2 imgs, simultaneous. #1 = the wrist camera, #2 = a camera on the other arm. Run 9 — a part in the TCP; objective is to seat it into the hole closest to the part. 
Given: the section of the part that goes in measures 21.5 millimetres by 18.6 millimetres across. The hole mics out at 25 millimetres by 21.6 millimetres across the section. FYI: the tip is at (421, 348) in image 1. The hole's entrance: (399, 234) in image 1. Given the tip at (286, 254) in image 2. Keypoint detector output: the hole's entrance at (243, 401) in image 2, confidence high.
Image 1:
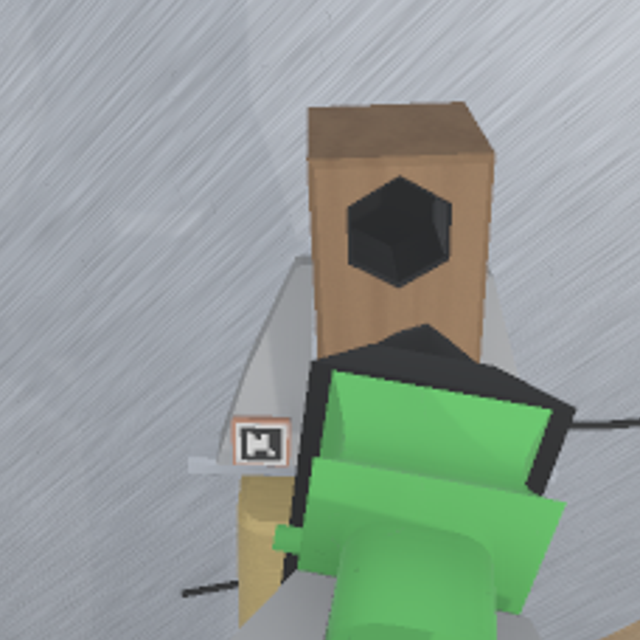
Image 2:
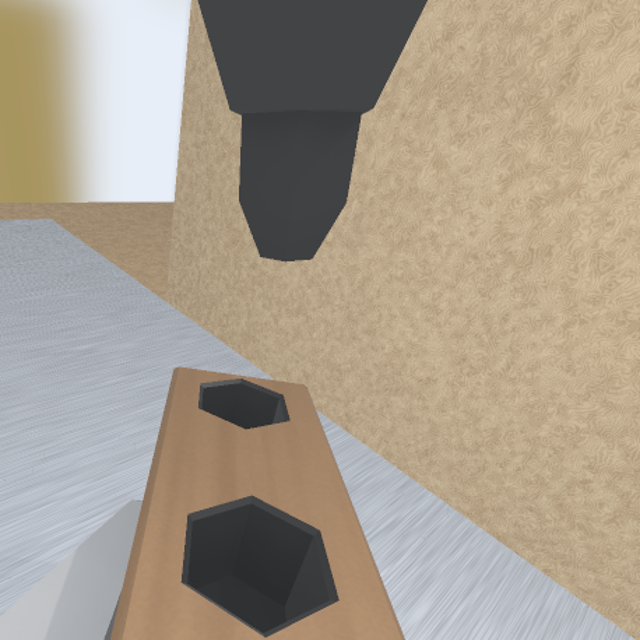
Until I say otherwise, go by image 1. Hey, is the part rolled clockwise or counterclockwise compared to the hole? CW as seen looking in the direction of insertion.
Clockwise

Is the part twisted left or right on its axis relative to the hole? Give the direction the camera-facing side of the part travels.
Right

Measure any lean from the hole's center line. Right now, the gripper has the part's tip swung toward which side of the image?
Right

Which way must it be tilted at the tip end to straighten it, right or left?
left

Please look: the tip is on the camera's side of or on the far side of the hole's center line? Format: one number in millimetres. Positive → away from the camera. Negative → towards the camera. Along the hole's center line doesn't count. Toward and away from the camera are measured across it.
7.6

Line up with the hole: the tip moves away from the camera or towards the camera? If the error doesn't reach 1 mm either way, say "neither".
Towards
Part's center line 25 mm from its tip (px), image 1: (416, 427)
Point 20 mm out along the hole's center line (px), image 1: (407, 271)
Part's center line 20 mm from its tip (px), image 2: (299, 132)
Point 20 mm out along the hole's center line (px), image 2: (258, 329)
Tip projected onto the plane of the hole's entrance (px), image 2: (248, 416)
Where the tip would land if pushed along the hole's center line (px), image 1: (403, 265)
